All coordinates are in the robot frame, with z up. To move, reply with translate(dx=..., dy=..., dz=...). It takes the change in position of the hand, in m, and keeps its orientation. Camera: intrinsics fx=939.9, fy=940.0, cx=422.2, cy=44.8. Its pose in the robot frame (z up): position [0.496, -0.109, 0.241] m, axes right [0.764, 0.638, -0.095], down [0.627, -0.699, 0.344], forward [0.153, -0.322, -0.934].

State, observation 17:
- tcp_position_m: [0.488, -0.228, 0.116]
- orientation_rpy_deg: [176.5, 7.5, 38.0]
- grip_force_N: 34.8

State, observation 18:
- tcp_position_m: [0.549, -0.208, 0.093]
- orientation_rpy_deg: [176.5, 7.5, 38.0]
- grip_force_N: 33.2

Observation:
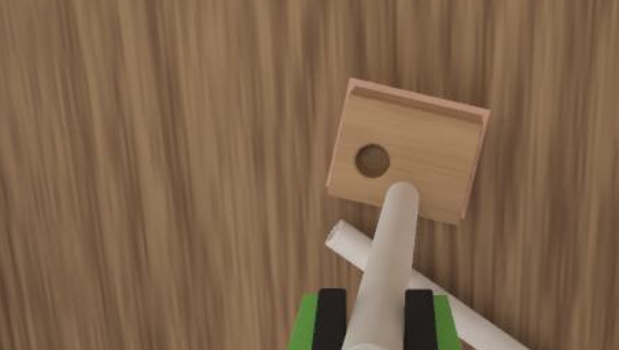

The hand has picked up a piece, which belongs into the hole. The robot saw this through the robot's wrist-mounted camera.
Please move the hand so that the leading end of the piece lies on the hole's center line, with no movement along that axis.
translate(dx=-0.014, dy=0.002, dz=-0.002)
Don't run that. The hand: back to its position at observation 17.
translate(dx=-0.061, dy=-0.020, dz=0.023)
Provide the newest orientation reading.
[176.5, 7.5, 38.0]
